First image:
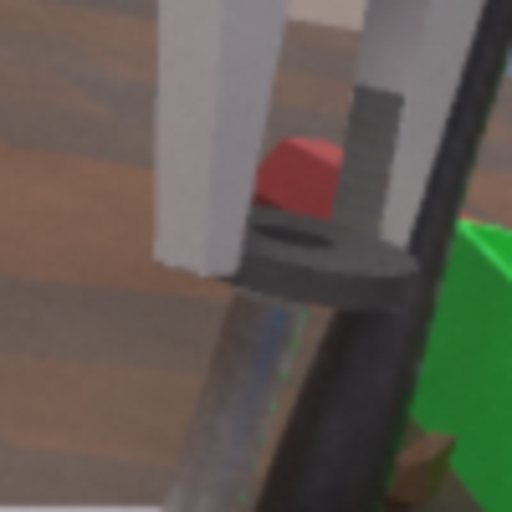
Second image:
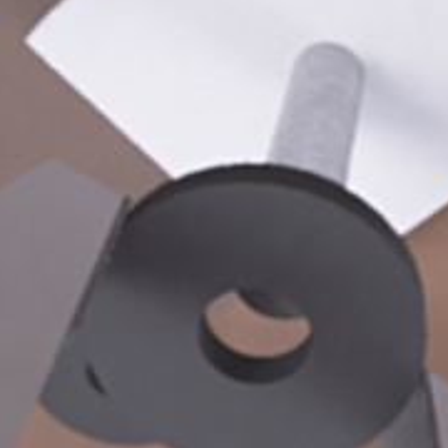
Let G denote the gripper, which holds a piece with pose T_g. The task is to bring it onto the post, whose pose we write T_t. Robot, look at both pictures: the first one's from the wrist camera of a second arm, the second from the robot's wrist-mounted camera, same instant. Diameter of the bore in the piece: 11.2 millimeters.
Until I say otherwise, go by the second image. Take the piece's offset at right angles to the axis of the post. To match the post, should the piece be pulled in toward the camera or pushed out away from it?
Pulled in
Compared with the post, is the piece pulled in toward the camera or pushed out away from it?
Pushed out
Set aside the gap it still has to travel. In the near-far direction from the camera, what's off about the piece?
It's too far from the camera.
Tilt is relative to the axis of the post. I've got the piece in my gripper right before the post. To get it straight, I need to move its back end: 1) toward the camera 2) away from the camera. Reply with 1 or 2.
2
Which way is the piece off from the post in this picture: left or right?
left
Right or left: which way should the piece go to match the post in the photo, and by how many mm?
Right, 1.4 mm
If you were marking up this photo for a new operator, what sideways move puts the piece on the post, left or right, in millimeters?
Right, 1.4 mm
